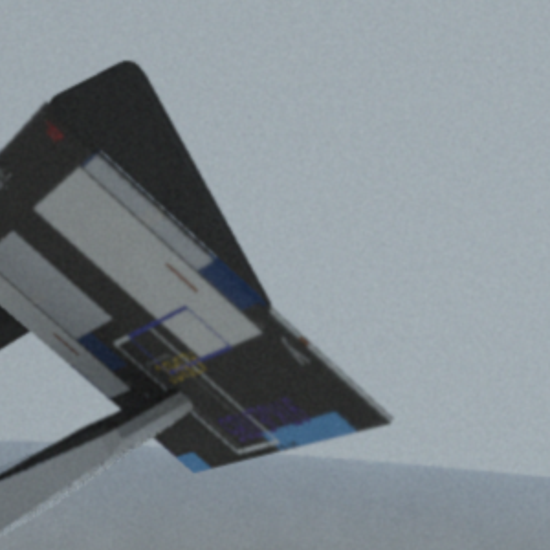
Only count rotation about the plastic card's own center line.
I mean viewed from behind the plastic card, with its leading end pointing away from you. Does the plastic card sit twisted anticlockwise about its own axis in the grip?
no
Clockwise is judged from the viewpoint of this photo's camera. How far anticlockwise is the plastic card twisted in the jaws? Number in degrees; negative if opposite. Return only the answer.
+20
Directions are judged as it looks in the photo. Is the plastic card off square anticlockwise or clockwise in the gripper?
anticlockwise
